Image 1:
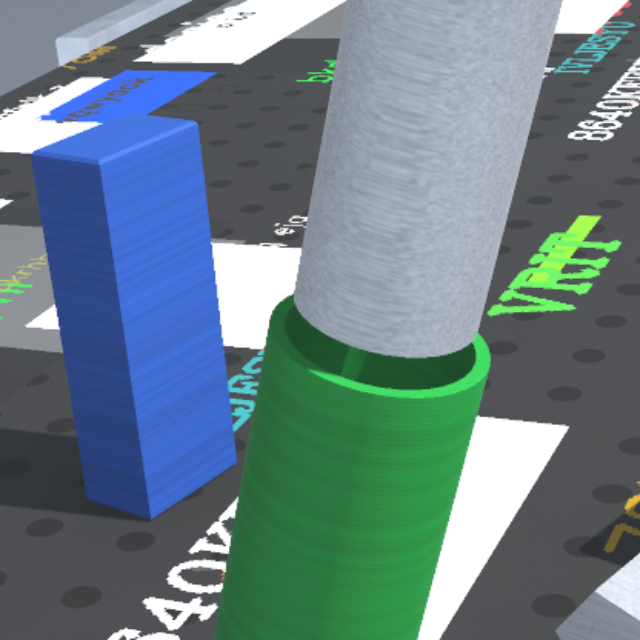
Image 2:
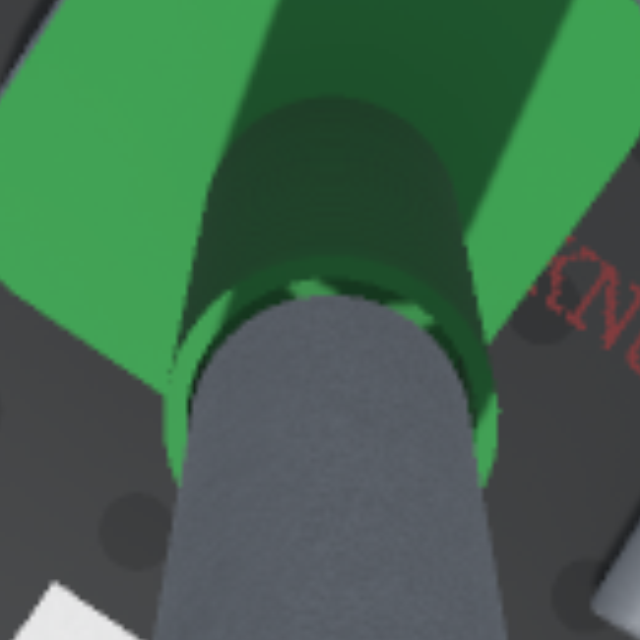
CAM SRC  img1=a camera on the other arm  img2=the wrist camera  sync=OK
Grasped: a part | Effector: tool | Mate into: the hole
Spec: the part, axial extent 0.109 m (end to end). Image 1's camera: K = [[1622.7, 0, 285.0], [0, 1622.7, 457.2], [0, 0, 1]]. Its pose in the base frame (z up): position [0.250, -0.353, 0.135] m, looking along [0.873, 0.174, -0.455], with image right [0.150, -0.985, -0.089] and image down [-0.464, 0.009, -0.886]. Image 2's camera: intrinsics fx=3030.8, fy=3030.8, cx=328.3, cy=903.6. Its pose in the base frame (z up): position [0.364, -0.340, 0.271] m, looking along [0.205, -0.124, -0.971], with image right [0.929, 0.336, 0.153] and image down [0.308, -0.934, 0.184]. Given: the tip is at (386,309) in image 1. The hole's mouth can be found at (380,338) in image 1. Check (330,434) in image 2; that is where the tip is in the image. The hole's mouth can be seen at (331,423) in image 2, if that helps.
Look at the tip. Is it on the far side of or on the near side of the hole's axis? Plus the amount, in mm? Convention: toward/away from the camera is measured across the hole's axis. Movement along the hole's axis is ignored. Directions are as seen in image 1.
0 mm
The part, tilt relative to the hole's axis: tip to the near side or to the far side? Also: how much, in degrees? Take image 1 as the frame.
0°
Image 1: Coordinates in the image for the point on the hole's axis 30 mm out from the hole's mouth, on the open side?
(445,42)
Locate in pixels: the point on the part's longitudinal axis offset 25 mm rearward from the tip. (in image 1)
(440,61)
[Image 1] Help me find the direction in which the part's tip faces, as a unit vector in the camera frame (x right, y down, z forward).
[-0.16, 0.83, 0.54]
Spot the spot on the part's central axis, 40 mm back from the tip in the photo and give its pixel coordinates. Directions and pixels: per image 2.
(330,630)
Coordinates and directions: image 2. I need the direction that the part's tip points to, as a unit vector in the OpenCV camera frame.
[0.00, -0.40, 0.92]
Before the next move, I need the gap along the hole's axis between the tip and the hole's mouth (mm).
3 mm
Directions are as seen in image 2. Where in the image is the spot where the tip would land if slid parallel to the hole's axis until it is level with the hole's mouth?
(330,422)
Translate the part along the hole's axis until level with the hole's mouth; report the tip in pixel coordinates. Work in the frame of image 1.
(379,338)
